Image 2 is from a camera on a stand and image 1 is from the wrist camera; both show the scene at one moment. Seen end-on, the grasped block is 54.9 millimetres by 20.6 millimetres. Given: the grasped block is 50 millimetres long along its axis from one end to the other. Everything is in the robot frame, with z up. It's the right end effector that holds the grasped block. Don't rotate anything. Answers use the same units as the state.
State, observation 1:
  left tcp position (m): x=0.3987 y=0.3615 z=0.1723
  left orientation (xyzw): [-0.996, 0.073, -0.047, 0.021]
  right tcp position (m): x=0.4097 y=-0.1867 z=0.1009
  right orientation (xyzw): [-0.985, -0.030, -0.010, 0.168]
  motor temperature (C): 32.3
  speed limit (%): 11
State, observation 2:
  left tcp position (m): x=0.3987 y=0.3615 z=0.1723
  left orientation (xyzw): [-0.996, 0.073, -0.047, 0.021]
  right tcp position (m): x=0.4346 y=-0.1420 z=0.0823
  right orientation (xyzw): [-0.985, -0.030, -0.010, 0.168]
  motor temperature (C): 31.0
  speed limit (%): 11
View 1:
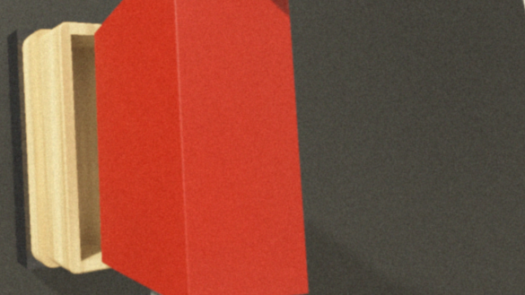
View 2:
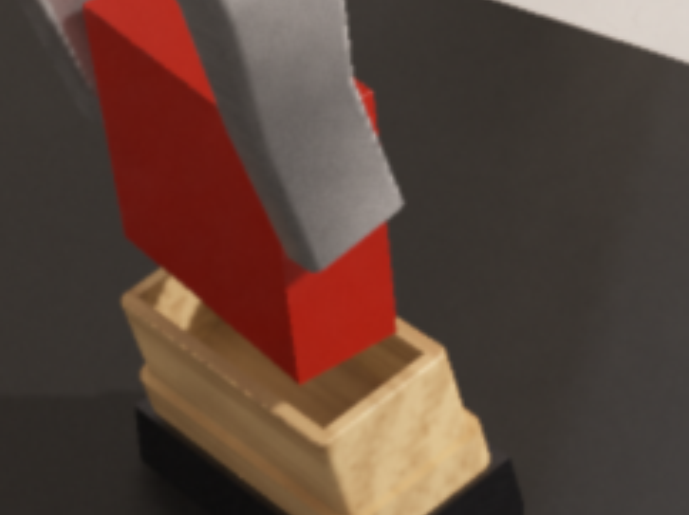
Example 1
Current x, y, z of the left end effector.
x=0.3987 y=0.3615 z=0.1723
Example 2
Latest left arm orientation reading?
[-0.996, 0.073, -0.047, 0.021]
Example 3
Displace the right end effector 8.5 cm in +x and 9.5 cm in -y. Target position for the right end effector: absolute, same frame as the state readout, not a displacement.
x=0.5196 y=-0.2370 z=0.0823
